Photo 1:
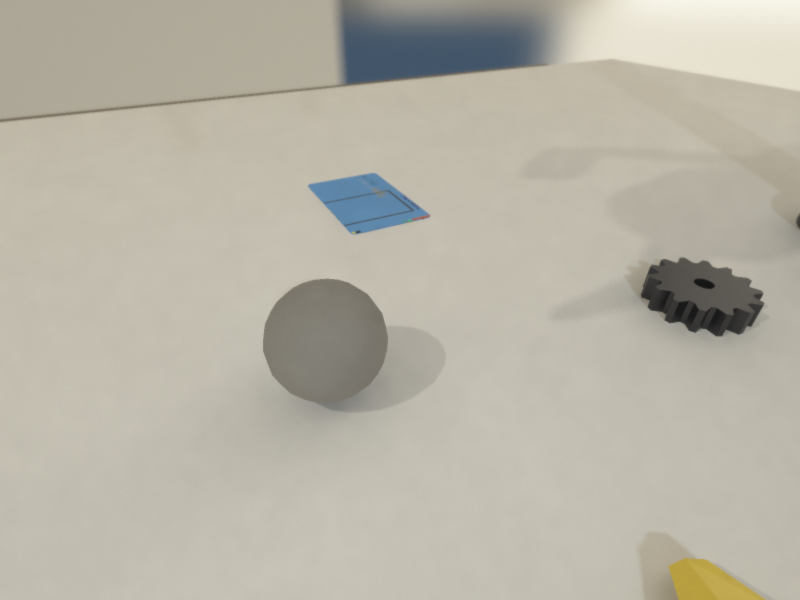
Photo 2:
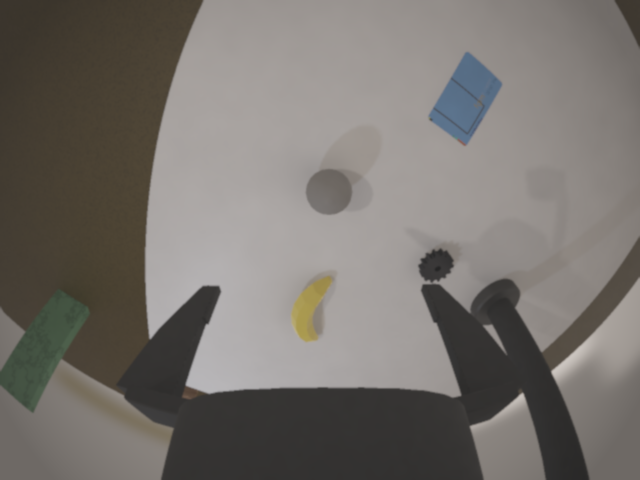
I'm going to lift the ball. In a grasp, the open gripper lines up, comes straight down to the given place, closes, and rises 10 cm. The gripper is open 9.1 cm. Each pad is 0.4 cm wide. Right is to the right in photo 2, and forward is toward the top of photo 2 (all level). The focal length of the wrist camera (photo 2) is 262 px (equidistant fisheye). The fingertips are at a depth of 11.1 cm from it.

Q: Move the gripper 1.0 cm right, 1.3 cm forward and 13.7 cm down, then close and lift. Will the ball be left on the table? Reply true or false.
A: true

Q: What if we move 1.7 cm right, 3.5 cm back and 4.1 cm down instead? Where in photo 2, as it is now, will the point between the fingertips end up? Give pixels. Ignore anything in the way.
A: [346, 285]

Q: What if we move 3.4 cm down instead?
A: [320, 246]

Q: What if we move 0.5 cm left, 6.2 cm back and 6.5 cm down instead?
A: [313, 291]

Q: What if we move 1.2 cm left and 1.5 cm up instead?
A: [291, 316]
